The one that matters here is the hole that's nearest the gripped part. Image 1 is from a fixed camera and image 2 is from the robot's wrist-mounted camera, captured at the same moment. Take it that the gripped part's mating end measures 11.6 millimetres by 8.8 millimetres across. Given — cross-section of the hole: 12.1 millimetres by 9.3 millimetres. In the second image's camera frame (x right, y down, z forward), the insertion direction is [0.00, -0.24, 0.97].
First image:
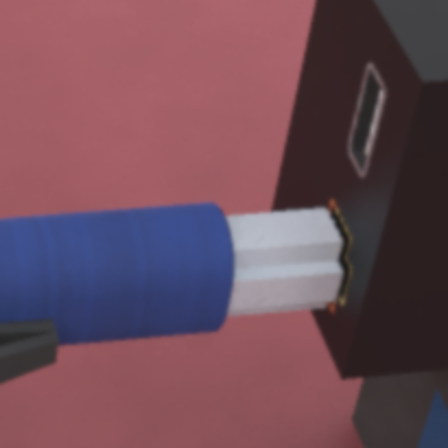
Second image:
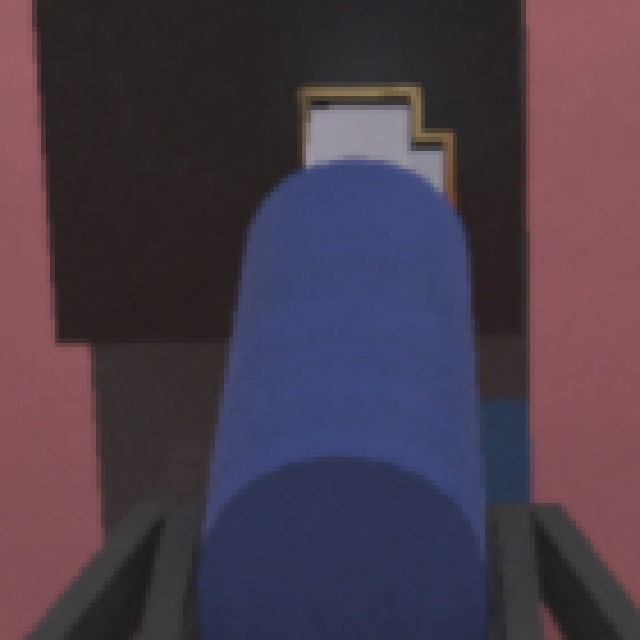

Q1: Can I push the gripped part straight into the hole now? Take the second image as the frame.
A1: Yes. It's lined up and straight, so slide it straight in.
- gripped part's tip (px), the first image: (327, 258)
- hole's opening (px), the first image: (332, 256)
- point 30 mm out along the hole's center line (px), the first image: (110, 275)
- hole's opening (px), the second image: (362, 177)
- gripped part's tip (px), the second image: (362, 185)
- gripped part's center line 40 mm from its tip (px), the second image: (347, 527)
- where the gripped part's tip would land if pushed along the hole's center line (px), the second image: (362, 181)
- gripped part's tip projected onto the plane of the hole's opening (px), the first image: (332, 257)
